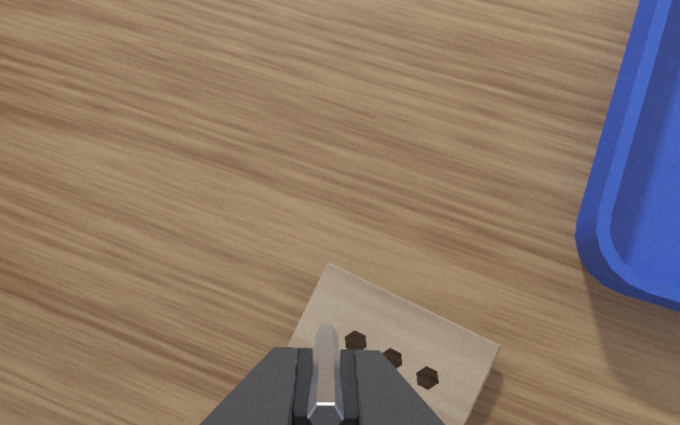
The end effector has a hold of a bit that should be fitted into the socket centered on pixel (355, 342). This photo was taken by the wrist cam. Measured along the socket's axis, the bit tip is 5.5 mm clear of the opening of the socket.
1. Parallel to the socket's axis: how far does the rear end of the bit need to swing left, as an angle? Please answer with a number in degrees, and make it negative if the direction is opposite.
3

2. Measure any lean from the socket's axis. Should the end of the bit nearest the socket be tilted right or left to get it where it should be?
right

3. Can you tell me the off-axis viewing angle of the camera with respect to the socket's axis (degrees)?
4

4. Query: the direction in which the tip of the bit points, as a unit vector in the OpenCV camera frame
[0.09, 0.00, 1.00]

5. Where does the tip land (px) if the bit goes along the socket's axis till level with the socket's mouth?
(328, 332)

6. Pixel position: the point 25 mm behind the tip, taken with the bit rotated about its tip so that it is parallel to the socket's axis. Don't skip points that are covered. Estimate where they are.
(317, 340)

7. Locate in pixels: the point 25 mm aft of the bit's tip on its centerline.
(326, 361)

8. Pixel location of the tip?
(326, 334)

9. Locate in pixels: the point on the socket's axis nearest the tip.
(355, 343)

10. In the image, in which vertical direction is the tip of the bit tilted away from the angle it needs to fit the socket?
Up
